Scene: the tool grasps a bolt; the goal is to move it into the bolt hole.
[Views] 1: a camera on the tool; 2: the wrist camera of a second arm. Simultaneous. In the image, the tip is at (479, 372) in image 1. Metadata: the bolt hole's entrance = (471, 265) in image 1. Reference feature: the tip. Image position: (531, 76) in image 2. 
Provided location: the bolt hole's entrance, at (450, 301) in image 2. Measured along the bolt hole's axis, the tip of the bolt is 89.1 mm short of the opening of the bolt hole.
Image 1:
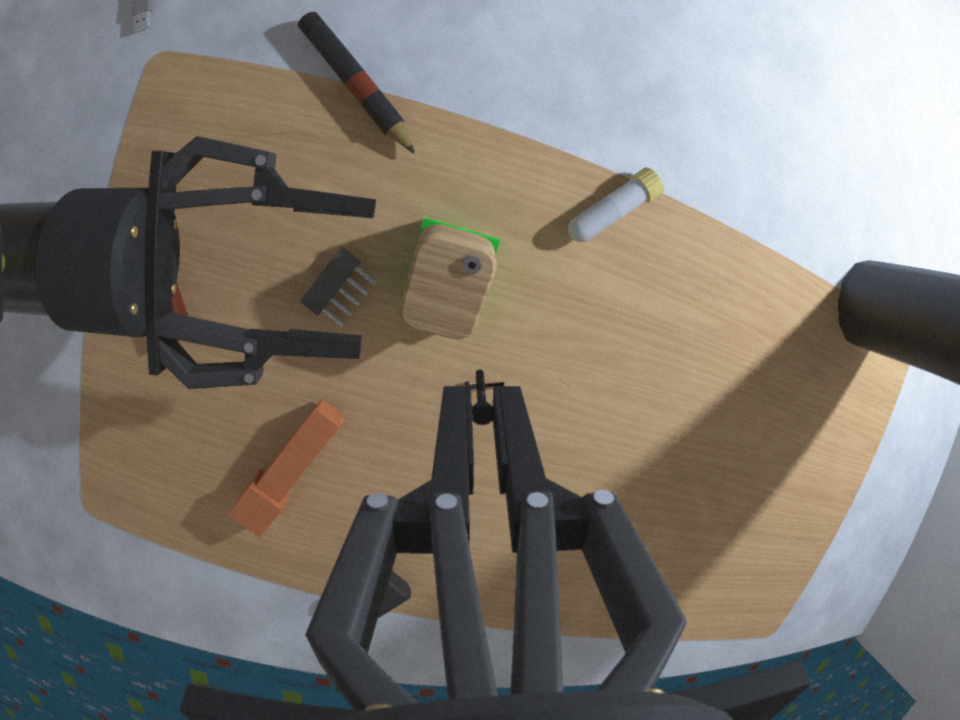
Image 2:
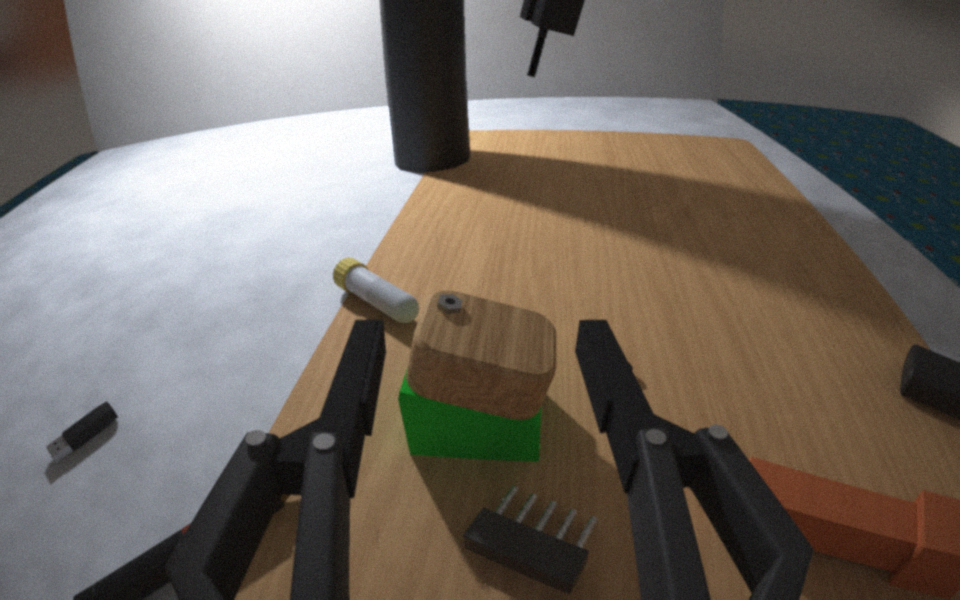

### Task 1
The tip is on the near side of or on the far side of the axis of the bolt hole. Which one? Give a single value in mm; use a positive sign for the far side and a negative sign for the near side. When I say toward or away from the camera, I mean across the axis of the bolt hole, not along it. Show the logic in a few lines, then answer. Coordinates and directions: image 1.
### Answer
Image 1: tip at (479, 372), bolt hole at (471, 265)
Image 2: tip at (531, 76), bolt hole at (450, 301)
Let g be the gap along the axis, d the offset away from image 1's camera, and s the offset to the right in image 1
s ≈ 0.1 mm
In image 1 it looks 36.1 mm out along the axis: 0.32 g + 0.95 d = 36.1
In image 2 it looks 74.3 mm out along the axis: 0.82 g + 0.2 d + 0.54 s = 74.3
Solving: g = 88.6 mm, d = 8.2 mm
Final answer: +8.2

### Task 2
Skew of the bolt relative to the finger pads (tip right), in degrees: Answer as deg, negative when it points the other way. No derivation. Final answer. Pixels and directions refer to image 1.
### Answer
0
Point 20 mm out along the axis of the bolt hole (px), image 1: (472, 279)
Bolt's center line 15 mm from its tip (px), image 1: (481, 397)
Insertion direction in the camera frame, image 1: [-0.04, -0.49, 0.87]
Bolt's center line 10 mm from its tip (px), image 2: (539, 46)
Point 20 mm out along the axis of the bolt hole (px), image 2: (460, 257)
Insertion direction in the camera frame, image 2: [-0.22, 0.80, 0.55]
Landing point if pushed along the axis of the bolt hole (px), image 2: (470, 301)
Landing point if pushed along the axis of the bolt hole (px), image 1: (473, 280)

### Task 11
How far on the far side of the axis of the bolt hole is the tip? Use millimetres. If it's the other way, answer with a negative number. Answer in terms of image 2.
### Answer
+3.0
